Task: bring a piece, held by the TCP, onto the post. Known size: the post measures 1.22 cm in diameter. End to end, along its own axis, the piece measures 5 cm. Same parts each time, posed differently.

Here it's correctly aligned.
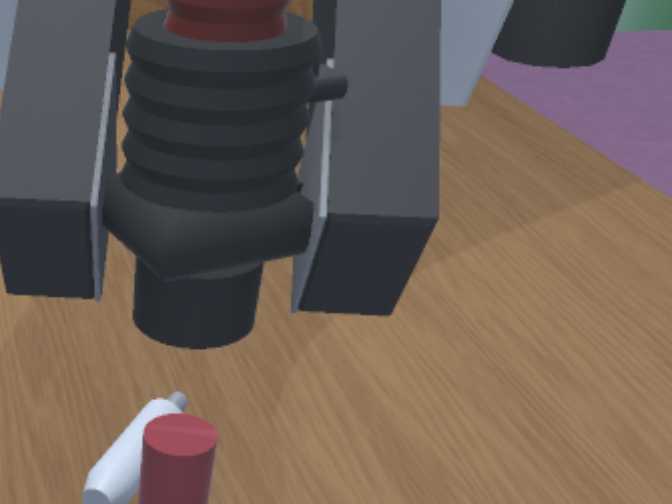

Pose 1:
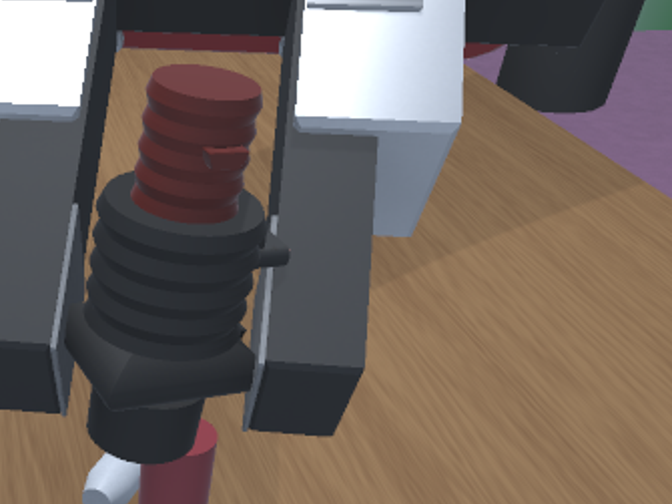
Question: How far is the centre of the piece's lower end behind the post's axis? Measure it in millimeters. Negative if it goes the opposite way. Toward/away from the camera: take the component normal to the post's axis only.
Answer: -2
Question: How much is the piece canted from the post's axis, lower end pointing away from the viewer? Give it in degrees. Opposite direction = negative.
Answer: 0
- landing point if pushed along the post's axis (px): (140, 437)

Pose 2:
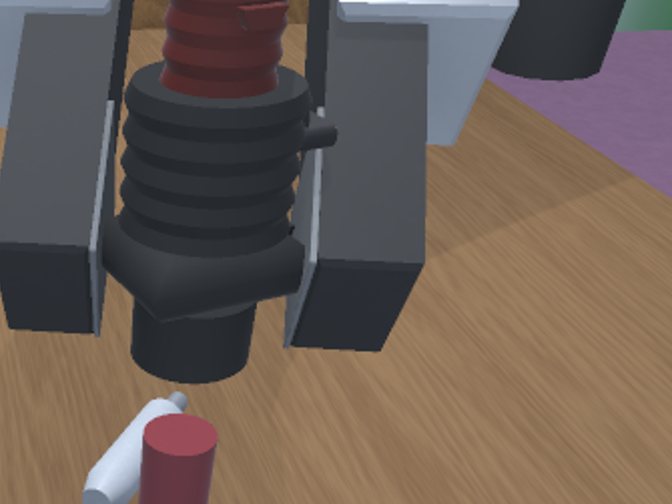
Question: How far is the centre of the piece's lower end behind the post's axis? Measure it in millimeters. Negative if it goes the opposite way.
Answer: 0
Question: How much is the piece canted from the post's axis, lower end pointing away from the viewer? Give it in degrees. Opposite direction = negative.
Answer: 0
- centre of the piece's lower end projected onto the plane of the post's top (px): (180, 433)

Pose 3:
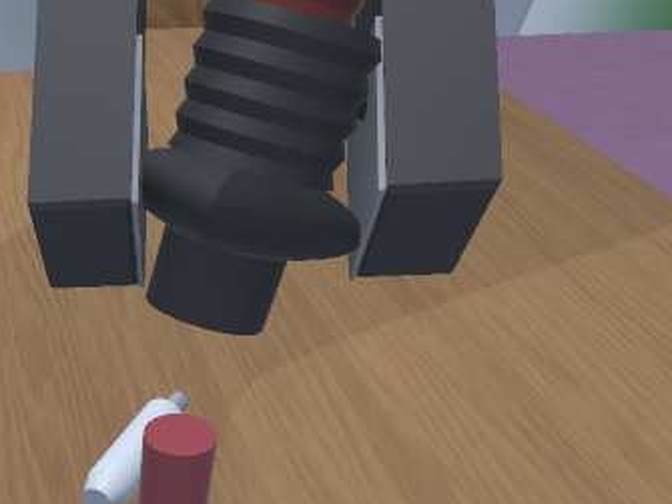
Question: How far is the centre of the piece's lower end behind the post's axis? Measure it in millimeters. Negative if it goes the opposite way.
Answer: 0
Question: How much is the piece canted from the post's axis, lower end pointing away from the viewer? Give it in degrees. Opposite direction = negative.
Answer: -14
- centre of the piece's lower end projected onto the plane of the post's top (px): (189, 435)

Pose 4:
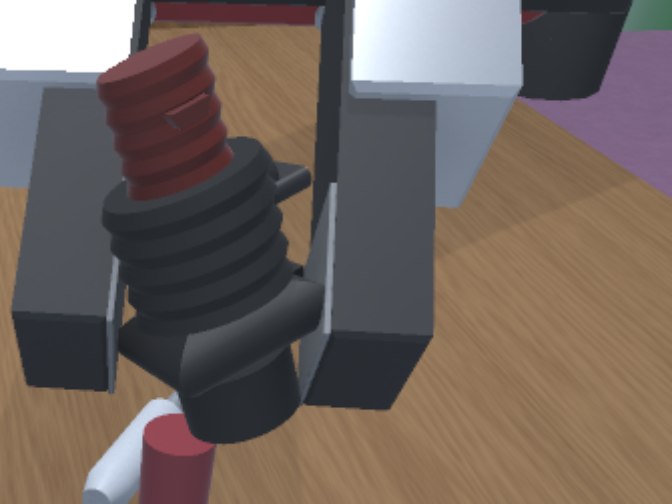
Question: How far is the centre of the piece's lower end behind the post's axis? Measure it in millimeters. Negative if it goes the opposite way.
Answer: -1
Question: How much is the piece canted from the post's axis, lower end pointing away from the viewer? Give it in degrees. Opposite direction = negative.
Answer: -1
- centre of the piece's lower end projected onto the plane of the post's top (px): (238, 443)

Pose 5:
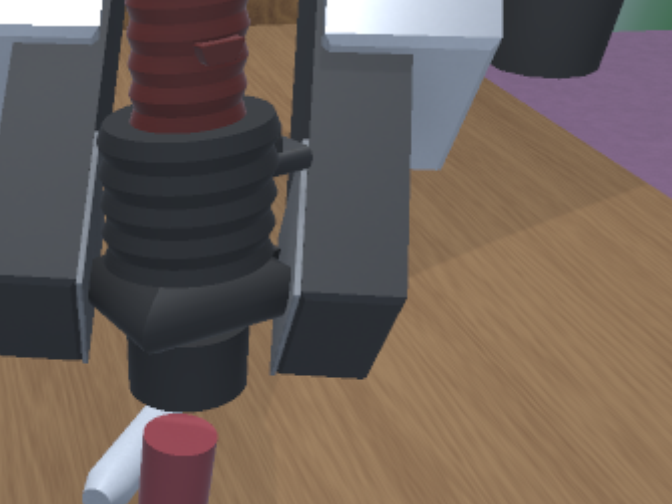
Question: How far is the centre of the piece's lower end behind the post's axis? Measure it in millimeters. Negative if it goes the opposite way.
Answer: -2
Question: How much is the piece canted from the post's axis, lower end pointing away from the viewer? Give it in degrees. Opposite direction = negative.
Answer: -2
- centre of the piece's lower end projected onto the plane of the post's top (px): (180, 442)
